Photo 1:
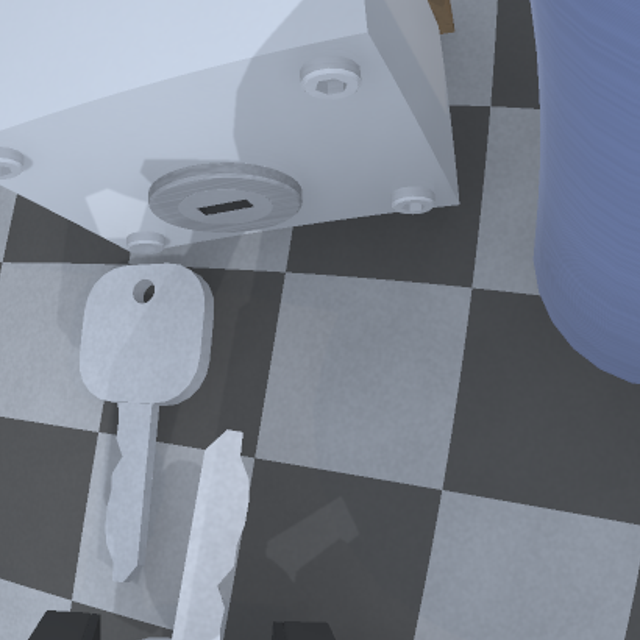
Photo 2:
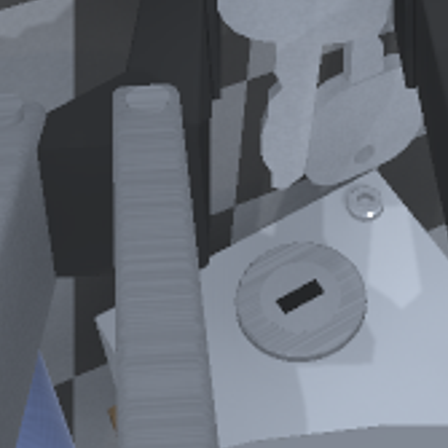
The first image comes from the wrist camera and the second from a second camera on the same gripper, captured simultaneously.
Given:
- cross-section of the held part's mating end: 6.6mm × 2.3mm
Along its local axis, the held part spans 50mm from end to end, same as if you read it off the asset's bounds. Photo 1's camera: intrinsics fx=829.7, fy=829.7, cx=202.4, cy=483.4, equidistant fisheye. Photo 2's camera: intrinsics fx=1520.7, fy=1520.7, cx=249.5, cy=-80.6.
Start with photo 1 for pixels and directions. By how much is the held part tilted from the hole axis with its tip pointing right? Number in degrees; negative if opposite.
10
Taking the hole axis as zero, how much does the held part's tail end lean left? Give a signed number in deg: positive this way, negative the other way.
10
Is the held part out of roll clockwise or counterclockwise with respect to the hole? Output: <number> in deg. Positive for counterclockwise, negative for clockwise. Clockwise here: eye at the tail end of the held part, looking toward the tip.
-28
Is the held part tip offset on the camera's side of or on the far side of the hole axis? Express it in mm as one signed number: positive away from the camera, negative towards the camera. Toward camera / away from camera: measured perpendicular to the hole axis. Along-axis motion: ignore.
-0.4
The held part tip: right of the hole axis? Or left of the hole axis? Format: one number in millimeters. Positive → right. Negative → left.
0.9
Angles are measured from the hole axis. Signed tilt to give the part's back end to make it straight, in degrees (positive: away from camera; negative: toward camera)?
-6°
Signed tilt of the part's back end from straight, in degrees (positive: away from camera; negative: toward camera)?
+6°
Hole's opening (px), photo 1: [225, 207]
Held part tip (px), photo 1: [234, 431]
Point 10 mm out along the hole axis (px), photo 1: [226, 278]
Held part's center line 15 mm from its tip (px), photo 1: [214, 548]
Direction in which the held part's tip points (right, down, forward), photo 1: [0.17, -0.98, -0.05]
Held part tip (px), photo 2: [278, 182]
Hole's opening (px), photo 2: [300, 296]
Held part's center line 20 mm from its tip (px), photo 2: [291, 78]
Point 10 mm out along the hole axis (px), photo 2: [295, 259]
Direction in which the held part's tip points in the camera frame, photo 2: [-0.08, 0.80, 0.60]
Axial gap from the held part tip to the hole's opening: 30.1 mm
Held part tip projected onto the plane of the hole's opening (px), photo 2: [294, 299]
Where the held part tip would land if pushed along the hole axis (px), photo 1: [232, 206]
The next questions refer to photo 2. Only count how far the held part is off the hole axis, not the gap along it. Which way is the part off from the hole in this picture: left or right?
left
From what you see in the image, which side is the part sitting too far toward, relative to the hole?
The left
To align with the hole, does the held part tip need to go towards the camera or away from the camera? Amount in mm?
0.4 mm away
